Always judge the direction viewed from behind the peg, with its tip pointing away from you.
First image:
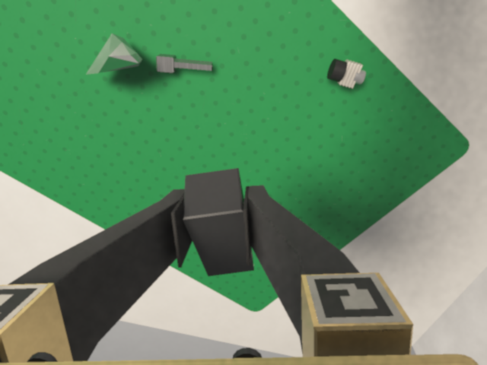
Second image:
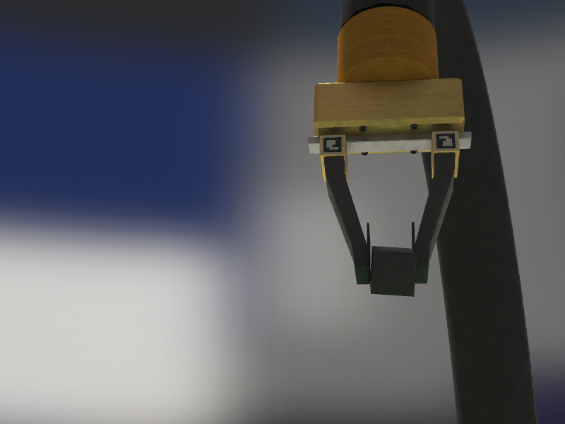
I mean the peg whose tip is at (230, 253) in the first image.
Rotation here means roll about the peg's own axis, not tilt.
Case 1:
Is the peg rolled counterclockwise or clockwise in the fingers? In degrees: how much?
5 degrees counterclockwise
